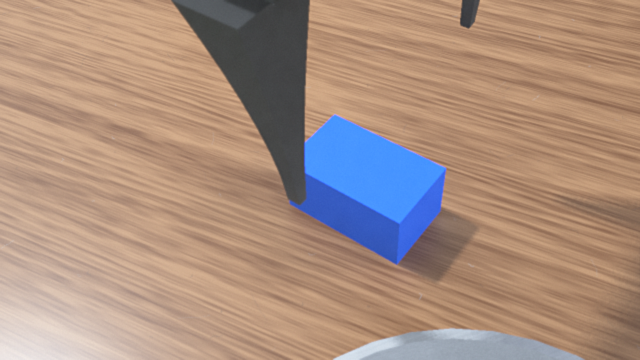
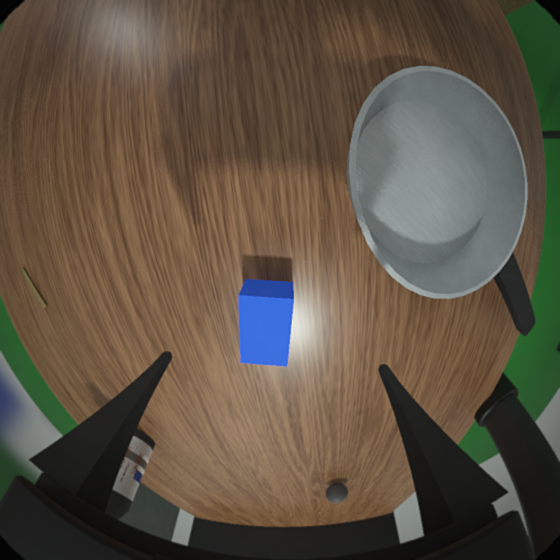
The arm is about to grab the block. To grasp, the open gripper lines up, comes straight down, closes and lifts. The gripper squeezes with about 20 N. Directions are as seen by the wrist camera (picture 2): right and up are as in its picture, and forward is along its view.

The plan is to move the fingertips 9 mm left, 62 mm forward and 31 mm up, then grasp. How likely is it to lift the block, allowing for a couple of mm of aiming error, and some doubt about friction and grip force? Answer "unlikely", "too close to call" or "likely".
likely

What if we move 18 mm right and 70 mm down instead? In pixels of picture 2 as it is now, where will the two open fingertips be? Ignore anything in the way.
(218, 463) and (388, 462)

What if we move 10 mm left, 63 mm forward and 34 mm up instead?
(193, 284) and (332, 292)

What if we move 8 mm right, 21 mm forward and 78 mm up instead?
(200, 207) and (378, 217)

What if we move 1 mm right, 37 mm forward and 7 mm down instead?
(198, 347) and (357, 356)

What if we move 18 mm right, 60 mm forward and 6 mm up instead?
(230, 323) and (369, 329)

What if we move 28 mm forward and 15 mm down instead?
(193, 363) and (359, 373)

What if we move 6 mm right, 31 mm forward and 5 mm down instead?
(202, 348) and (367, 356)

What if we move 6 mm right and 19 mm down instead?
(187, 390) and (385, 399)
